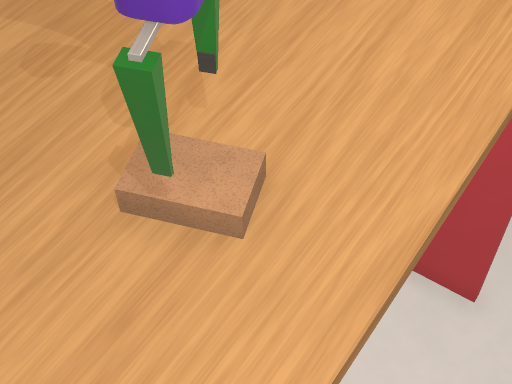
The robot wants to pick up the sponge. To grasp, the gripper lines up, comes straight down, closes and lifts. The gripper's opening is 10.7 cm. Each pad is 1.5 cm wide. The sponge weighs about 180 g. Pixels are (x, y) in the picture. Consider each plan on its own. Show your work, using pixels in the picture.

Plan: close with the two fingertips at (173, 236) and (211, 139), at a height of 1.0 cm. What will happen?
Way in: clear.
The fingers overlap it by 2.0 cm from their tips.
Width at the pads: 6.9 cm
Once gripped, the pads press on it head-on.
Weight: about 180 g
Center of mass: (193, 182), 0.0 cm horizontally from the middle of where it's gripped
The pads can hold that.
Answer: It's held firmly, and lifts cleanly.

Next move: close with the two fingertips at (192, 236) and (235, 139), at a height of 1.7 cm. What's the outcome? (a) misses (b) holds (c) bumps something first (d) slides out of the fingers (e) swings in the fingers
Way in: clear.
The fingers overlap it by 1.3 cm from their tips.
Width at the pads: 6.9 cm
Once gripped, the pads press on it head-on.
Weight: about 180 g
Center of mass: (193, 182), 2.0 cm horizontally from the middle of where it's gripped
The pads can hold that.
Answer: b

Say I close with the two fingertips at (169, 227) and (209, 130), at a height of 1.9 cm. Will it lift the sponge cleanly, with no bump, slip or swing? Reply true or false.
Way in: clear.
The fingers overlap it by 1.1 cm from their tips.
Width at the pads: 6.9 cm
Once gripped, the pads press on it head-on.
Weight: about 180 g
Center of mass: (193, 182), 0.3 cm horizontally from the middle of where it's gripped
The pads can hold that.
Answer: true

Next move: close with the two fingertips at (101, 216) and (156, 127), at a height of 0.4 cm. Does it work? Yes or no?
Way in: clear.
The fingers overlap it by 2.6 cm from their tips.
They meet a corner or a slope.
That's too steep for friction to hold.
Answer: No

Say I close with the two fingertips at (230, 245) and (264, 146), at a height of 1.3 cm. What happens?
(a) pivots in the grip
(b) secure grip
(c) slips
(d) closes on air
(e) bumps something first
Way in: clear.
The fingers overlap it by 1.7 cm from their tips.
Width at the pads: 6.8 cm
Once gripped, the pads press on it head-on.
Weight: about 180 g
Center of mass: (193, 182), 5.0 cm horizontally from the middle of where it's gripped
The pads can hold that.
Answer: b
